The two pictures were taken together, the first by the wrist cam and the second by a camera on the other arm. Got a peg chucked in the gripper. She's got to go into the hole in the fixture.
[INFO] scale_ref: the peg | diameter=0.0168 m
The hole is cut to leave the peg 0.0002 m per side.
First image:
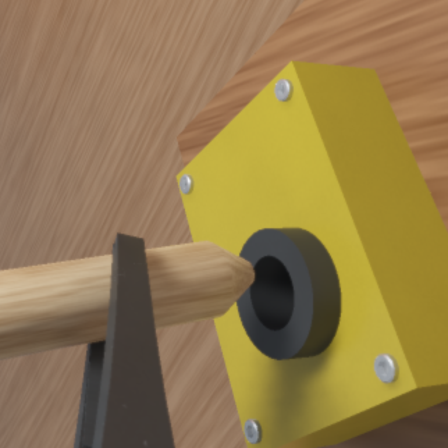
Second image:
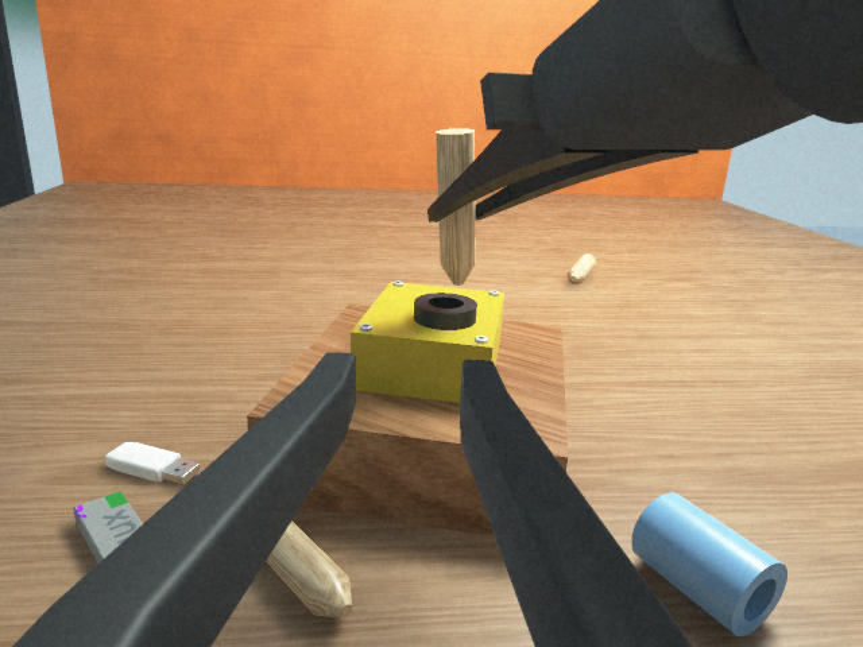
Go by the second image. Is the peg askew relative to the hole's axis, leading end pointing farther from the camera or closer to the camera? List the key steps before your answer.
If it were straight, the peg would be seen about 73° from end-on
It's seen about 69° from end-on
Its back end leans 73 - 69 = 4° closer to the camera, so its leading end points farther from the camera
Final answer: farther

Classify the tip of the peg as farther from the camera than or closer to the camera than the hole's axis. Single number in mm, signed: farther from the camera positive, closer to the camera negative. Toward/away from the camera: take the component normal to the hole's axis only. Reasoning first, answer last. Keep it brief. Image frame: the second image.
The second image: leading end at (458, 283), hole at (445, 302)
The first image: leading end at (247, 272), hole at (271, 292)
Let g be the gap along the axis, d the offset away from the second image's camera, and s the offset to the right in the second image
s ≈ 5.5 mm
In the second image it looks 9.4 mm out along the axis: 0.95 g + 0.32 d = 9.4
In the first image it looks -4.7 mm across the axis (down is positive): -0.9 d - 0.43 s = -4.7
Solving: g = 9.0 mm, d = 2.6 mm
Final answer: 2.6

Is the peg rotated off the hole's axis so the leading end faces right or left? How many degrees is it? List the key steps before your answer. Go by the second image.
Leading end at (458, 283)
50 mm back along its center line: (456, 177)
If it were straight, that would be at (465, 176)
The difference has a component of 9.0 px left
At about 2.25 px/mm, that's 9.0 / 2.25 = 4.0 mm
Its back end leans asin(4.0 / 50) = 5° that way, so its leading end points right
Final answer: 5° right
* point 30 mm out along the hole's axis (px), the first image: (162, 299)
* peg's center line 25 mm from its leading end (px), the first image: (152, 288)
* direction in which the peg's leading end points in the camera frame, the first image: [0.89, -0.01, 0.45]
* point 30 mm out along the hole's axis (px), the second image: (449, 240)
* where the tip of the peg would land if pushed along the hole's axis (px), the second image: (457, 301)
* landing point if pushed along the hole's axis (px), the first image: (278, 271)

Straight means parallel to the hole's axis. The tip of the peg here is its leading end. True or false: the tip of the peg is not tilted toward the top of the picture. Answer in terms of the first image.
False

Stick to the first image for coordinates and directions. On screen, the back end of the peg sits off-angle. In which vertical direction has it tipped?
Down

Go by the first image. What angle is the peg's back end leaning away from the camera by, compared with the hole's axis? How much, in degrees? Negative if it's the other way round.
2
